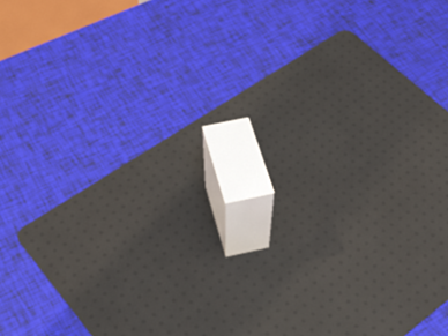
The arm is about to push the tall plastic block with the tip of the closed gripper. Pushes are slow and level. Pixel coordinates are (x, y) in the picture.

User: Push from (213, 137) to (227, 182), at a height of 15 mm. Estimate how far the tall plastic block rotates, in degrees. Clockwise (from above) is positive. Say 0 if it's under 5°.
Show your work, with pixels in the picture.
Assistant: In the picture, it goes mostly down.
The center of mass is at (236, 189). Projected to the push's height, it's at (236, 205).
The push's line passes through the center of mass.
Pushing down, through the center of mass, slides it with almost no turn.
Answer: 0
